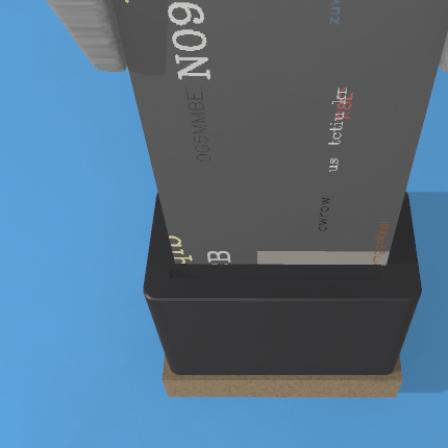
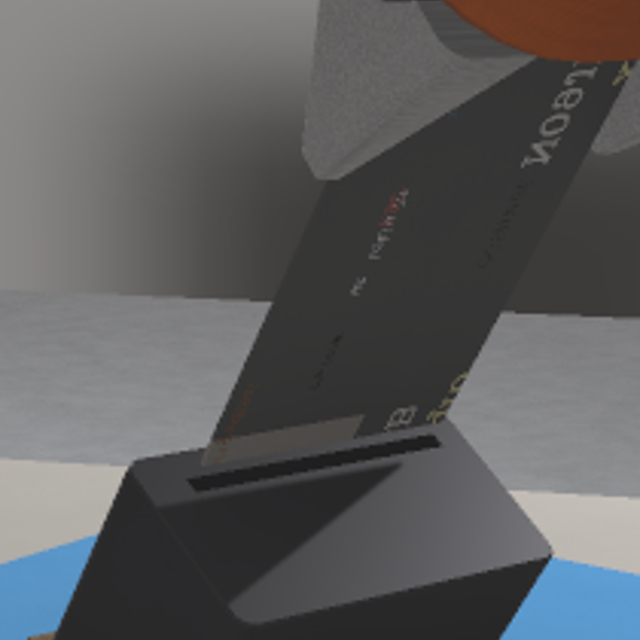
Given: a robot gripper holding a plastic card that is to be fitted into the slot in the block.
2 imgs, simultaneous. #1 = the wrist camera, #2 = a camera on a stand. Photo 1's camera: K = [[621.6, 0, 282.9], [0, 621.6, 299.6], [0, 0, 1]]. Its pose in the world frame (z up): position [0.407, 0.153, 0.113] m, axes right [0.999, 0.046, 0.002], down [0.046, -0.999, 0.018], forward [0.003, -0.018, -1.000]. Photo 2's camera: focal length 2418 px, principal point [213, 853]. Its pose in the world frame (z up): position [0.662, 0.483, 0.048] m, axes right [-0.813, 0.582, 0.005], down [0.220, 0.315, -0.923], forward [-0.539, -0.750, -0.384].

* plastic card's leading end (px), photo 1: [280, 263]
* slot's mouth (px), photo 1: [276, 273]
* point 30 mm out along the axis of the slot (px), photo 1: [275, 197]
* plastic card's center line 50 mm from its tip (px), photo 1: [282, 110]
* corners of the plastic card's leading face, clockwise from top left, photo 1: [181, 261], [380, 262], [380, 265], [180, 264]
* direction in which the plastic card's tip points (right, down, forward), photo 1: [-0.01, 0.52, 0.85]
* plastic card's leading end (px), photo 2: [324, 442]
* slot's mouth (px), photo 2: [319, 462]
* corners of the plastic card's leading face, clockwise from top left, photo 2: [205, 462], [433, 420], [435, 424], [208, 466]
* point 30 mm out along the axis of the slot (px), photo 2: [387, 330]
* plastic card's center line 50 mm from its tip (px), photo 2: [440, 209]
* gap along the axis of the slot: 5 mm
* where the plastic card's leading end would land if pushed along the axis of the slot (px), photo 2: [314, 462]
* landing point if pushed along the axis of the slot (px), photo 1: [280, 273]
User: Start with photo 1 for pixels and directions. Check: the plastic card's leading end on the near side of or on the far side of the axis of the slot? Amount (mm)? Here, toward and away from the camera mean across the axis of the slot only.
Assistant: 0 mm
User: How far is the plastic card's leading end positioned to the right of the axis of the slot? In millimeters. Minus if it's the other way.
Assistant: 1
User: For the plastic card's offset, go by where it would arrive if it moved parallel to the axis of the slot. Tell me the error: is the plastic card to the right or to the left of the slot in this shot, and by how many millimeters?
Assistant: To the right, 1 millimeter
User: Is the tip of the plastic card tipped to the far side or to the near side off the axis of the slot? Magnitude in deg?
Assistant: 0°
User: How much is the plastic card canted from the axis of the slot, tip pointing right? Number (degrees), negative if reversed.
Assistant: 0
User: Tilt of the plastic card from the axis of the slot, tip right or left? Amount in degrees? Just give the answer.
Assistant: 0°
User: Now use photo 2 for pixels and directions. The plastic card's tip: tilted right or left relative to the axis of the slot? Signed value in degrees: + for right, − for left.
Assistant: 1
